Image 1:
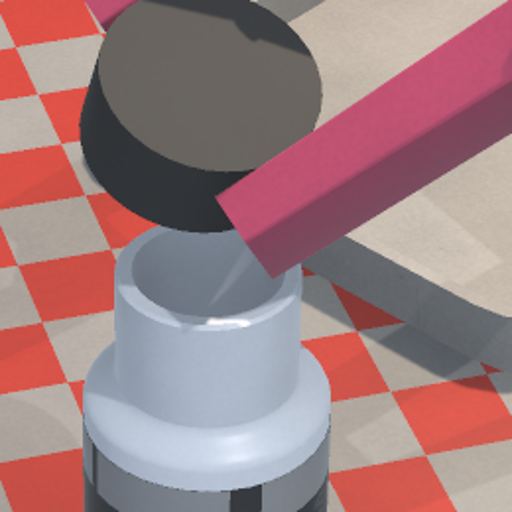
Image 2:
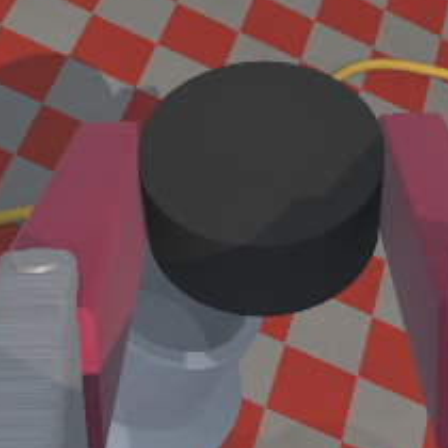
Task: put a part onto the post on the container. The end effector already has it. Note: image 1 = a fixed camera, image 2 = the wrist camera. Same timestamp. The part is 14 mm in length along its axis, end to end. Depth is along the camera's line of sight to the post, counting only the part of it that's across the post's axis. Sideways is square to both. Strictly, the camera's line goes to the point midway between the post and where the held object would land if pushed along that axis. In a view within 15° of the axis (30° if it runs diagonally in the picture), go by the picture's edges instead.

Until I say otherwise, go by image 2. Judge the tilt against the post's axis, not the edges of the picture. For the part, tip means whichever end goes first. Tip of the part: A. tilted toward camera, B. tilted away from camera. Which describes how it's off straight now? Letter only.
B
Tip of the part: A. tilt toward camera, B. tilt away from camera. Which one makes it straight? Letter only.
A
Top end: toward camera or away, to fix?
away
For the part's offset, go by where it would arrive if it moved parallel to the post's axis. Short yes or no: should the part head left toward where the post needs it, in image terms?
Yes
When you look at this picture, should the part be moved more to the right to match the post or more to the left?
left
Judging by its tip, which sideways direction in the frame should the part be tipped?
Left
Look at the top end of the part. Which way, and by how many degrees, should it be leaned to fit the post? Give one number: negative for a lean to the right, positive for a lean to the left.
-20°
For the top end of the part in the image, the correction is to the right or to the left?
right
